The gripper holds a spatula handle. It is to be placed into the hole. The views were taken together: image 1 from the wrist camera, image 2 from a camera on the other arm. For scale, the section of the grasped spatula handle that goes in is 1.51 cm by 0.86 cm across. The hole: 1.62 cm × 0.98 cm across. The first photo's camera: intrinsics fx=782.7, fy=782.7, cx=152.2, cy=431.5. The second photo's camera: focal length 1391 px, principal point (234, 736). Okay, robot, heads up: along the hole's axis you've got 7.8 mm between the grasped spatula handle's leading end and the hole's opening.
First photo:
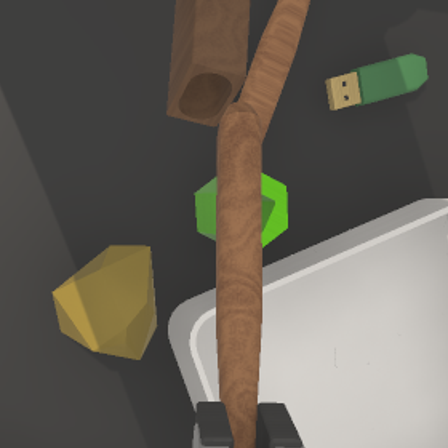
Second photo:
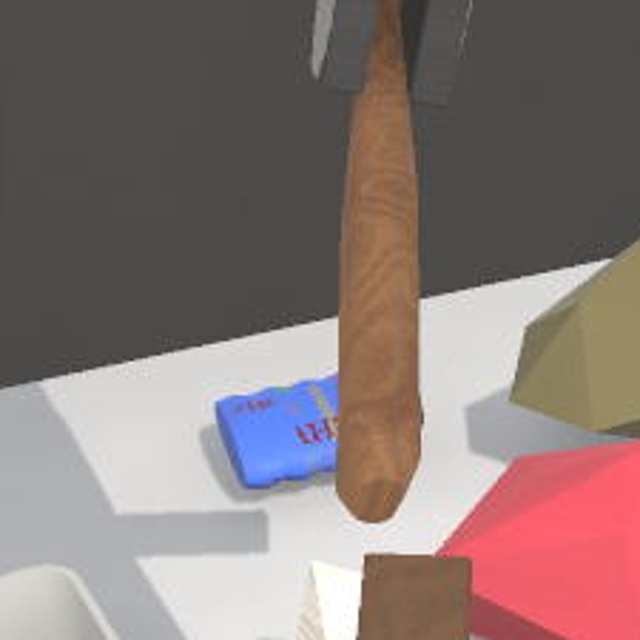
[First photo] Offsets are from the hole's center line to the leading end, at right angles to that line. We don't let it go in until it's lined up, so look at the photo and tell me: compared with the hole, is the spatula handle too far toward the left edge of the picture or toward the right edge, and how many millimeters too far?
Toward the right edge, 8 mm
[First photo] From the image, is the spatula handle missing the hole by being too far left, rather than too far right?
No
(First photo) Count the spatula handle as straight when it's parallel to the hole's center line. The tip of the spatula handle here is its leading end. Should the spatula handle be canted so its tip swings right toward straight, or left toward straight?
Right
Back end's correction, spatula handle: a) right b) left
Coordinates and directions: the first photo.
b
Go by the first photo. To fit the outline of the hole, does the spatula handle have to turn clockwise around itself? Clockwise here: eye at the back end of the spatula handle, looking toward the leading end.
Yes
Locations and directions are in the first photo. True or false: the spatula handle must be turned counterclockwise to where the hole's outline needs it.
False
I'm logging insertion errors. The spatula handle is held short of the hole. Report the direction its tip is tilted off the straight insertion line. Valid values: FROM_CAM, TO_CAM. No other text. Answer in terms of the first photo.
TO_CAM
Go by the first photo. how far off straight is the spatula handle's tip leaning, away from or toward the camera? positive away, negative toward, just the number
-5°
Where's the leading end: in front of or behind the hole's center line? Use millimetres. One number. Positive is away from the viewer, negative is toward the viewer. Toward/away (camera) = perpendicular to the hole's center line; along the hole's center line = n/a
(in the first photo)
-6
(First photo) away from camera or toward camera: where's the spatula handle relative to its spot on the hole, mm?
toward camera, 6 mm
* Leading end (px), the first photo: (238, 113)
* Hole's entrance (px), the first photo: (204, 97)
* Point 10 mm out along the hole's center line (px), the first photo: (201, 137)
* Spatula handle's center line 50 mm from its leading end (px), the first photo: (238, 345)
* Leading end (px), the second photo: (377, 501)
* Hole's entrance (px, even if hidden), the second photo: (419, 593)
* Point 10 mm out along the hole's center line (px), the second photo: (425, 520)
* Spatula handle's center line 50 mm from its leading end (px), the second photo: (378, 189)
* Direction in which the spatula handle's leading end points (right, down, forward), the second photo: [-0.05, 0.90, -0.43]
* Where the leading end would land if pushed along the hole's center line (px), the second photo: (371, 560)
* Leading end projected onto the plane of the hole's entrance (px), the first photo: (240, 81)
